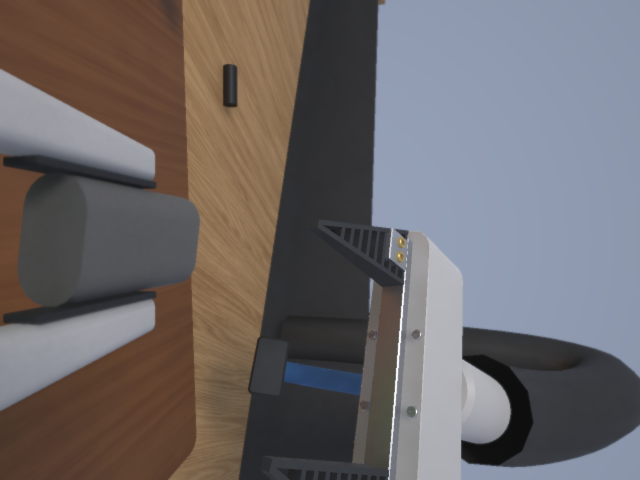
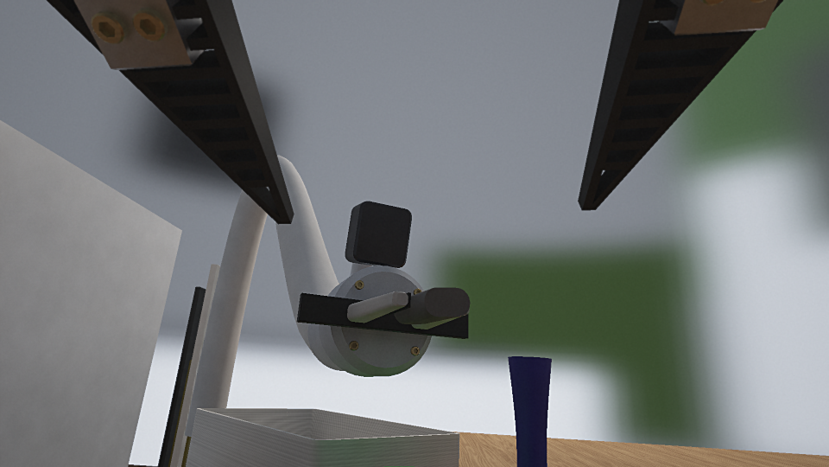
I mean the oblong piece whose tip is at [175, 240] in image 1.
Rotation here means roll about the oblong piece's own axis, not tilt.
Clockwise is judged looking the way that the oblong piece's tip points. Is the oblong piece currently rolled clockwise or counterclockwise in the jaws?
clockwise
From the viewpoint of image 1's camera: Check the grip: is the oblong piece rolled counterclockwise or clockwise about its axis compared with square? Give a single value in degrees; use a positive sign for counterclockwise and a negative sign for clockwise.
-6
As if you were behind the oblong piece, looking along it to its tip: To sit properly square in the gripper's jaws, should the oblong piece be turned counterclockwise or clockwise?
counterclockwise
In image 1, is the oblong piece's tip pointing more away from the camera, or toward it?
away
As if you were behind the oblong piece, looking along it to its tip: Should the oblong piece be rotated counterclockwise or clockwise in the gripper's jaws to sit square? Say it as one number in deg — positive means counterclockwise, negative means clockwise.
+6
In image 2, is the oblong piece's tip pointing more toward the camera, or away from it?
toward
